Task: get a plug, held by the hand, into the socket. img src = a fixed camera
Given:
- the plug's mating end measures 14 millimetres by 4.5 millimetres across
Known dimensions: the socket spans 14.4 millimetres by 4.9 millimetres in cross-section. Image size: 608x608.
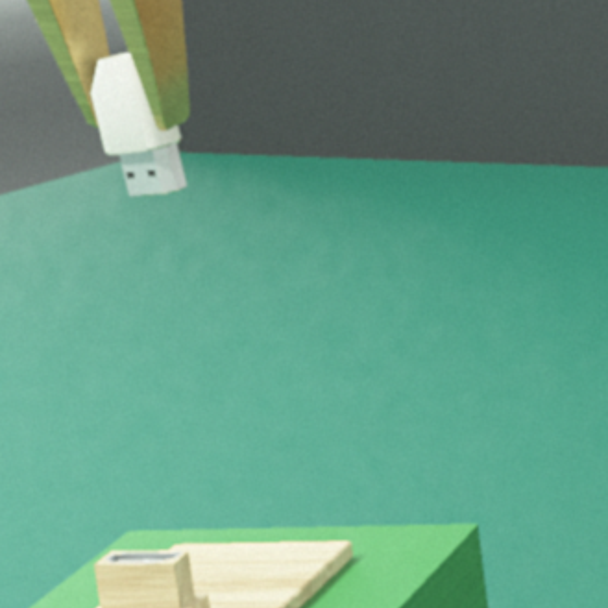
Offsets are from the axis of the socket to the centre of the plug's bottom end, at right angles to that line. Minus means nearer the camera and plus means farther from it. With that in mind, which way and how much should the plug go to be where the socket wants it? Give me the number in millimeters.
+6.0 mm
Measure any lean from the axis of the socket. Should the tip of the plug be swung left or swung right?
It should be swung left.
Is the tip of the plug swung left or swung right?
It's swung right.
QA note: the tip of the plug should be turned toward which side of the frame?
Left
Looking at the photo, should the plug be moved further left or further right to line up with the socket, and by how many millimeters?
Further left, 12.9 mm
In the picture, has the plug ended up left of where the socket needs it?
No
